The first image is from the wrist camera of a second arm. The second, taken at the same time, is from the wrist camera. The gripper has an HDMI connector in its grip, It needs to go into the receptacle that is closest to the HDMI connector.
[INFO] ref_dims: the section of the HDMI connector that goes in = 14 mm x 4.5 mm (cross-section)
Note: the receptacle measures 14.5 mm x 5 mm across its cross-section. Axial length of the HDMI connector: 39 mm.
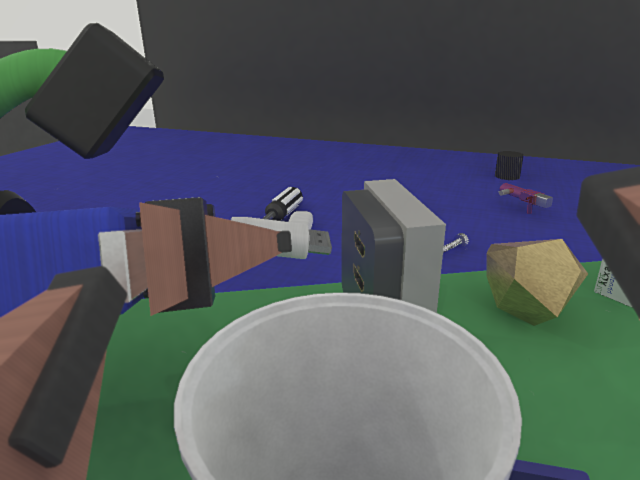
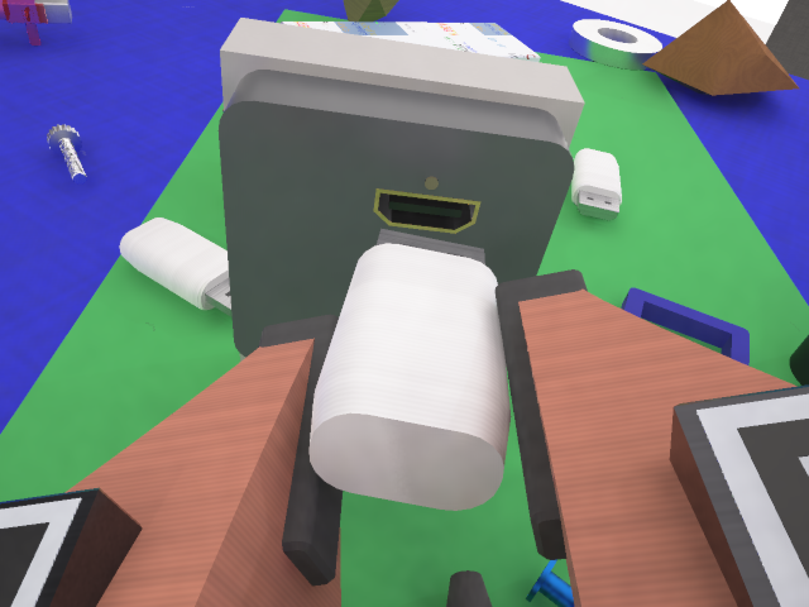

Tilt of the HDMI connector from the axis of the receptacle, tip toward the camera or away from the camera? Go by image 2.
Away
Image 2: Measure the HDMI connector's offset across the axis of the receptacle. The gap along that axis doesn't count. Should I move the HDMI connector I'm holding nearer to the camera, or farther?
I should move it farther.
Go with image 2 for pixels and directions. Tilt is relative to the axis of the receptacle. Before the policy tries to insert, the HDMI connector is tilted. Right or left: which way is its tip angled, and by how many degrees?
Right, 4 degrees
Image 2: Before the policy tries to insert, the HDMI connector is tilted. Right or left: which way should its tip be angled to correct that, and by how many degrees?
Left, 4 degrees
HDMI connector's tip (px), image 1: (329, 244)
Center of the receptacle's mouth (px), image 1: (359, 245)
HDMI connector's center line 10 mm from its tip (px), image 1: (304, 241)
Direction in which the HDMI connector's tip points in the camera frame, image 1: [0.98, 0.12, 0.14]
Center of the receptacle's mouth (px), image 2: (425, 212)
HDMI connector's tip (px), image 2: (429, 252)
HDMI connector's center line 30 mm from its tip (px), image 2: (413, 395)
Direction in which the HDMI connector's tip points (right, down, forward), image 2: [0.08, -0.52, 0.85]
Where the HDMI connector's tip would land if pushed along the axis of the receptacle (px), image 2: (427, 203)
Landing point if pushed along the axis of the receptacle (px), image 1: (359, 241)
